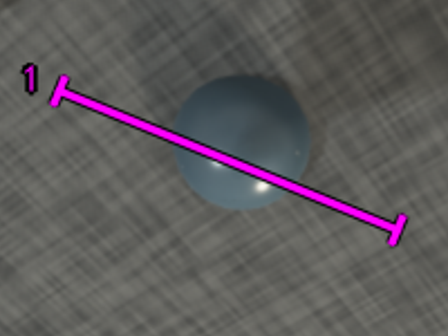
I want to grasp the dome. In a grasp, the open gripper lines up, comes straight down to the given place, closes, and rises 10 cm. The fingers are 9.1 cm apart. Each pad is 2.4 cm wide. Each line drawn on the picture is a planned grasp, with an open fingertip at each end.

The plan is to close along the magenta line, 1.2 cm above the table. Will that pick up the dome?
No.
